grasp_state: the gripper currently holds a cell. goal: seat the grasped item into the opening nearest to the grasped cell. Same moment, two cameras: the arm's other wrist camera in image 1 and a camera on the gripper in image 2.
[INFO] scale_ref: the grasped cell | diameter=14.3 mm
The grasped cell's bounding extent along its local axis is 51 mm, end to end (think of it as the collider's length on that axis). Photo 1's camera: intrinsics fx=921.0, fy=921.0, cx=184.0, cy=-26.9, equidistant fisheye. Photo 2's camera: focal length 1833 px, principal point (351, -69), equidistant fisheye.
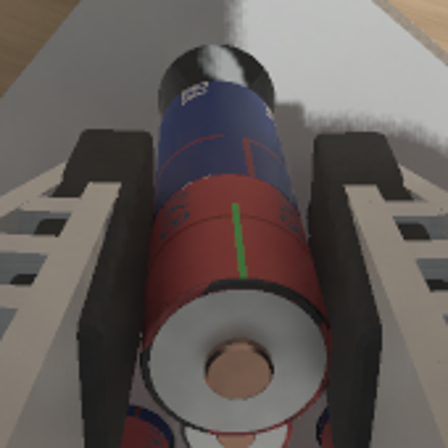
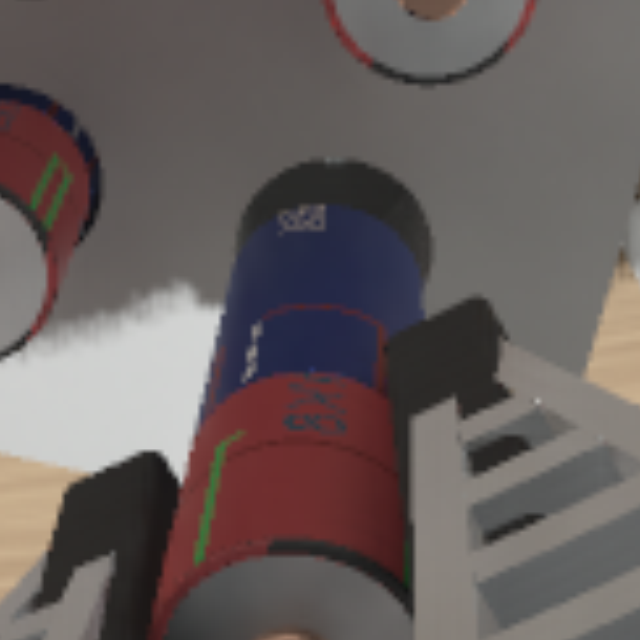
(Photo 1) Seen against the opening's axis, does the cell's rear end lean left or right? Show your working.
Tip at (217, 135)
50 mm back along its center line: (238, 364)
If it were straight, that would be at (202, 366)
The difference has a component of 35.6 px right
At about 13.82 px/mm, that's 35.6 / 13.82 = 2.6 mm
Its rear end leans asin(2.6 / 50) = 3° that way, so its tip points left
=> Right
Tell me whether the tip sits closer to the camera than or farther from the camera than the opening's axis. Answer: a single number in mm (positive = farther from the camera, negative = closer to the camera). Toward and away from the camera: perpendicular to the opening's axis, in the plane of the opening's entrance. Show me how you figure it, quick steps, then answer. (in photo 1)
Photo 1: tip at (217, 135), opening at (216, 100)
Photo 2: tip at (325, 293), opening at (333, 253)
Let g be the gap along the axis, d the offset away from photo 1's camera, and s the offset to the right in photo 1
s ≈ 0.4 mm
In photo 1 it looks 4.2 mm out along the axis: 0.31 g + 0.95 d - 0.01 s = 4.2
In photo 2 it looks 3.0 mm out along the axis: 0.32 g - 0.88 d + 0.34 s = 3.0
Solving: g = 11.1 mm, d = 0.8 mm
=> 0.8
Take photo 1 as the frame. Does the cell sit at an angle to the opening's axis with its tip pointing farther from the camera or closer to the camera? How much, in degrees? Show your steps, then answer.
If it were straight, the cell would be seen about 20° from end-on
It's seen about 20° from end-on
Its rear end leans 20 - 20 = 0°
=> 0°
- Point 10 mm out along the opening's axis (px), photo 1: (214, 125)
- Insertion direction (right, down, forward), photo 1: [0.06, -0.17, 0.98]
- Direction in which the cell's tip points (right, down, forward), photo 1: [0.00, -0.17, 0.99]
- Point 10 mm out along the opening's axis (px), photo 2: (335, 296)
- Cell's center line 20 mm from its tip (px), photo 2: (315, 409)
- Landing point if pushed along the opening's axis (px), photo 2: (324, 246)
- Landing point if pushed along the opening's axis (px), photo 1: (219, 107)
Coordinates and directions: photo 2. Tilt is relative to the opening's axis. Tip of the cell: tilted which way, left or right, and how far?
3° to the right
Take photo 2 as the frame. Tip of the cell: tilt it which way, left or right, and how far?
3° to the left
